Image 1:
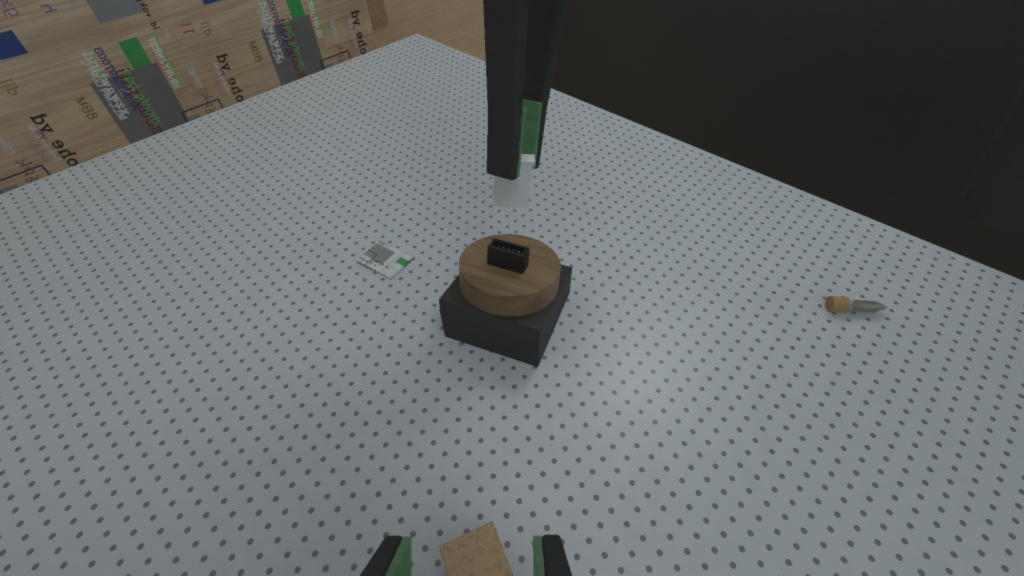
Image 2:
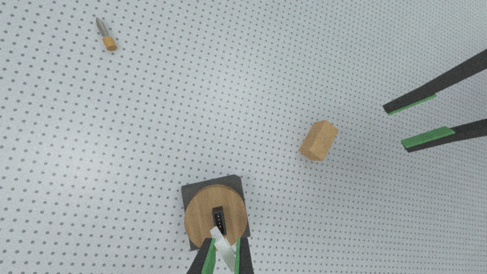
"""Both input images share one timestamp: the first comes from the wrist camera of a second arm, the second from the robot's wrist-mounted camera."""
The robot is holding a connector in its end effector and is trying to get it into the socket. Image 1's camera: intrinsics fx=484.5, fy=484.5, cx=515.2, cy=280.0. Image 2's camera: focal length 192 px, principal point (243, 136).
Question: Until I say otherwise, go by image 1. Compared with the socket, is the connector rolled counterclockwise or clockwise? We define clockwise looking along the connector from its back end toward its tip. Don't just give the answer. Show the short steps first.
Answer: Across its tip, its midline runs from (493, 202) to (528, 204)
Matched to the socket, that would run from (494, 198) to (527, 208)
So it's rolled about 22° counterclockwise
Answer: counterclockwise

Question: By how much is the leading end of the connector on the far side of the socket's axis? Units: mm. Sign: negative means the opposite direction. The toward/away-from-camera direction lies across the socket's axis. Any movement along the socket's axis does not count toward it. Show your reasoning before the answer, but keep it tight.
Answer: Image 1: tip at (510, 203), socket at (508, 246)
Image 2: tip at (219, 238), socket at (219, 223)
Let g be the gap along the axis, d the offset away from image 1's camera, and s the offset to the right in image 1
s ≈ 0.0 mm
In image 1 it looks 22.0 mm out along the axis: 0.82 g + 0.58 d = 22.0
In image 2 it looks -0.1 mm across the axis (right is positive): -0.88 d - 0.48 s = -0.1
Solving: g = 26.7 mm, d = 0.1 mm
Answer: 0.1

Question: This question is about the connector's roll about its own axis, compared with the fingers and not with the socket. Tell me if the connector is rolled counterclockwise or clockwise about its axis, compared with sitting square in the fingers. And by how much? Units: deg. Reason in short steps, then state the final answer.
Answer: Across its tip, its midline runs from (493, 202) to (528, 204)
Square in the fingers, that would run from (496, 196) to (525, 210)
So it's rolled about 33° counterclockwise
Answer: counterclockwise, 33°

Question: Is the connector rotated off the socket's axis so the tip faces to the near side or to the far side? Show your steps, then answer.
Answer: If it were straight, the connector would be seen about 60° from end-on
It's seen about 49° from end-on
Its back end leans 60 - 49 = 11° to the near side, so its tip points to the far side
Answer: far side

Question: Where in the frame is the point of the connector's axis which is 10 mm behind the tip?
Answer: (511, 188)

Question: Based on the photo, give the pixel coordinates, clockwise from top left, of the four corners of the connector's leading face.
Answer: (493, 199), (528, 201), (528, 208), (493, 206)

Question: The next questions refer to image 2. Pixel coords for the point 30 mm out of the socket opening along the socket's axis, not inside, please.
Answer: (219, 240)

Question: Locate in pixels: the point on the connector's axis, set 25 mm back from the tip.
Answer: (226, 253)

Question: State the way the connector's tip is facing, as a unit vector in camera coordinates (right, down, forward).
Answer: [-0.28, 0.16, 0.95]

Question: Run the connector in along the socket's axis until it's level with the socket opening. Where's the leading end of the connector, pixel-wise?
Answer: (219, 223)

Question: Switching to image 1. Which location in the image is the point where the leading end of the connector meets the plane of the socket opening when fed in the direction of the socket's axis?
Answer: (508, 246)

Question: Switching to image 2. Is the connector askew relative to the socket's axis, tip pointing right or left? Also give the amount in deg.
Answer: left, 9°
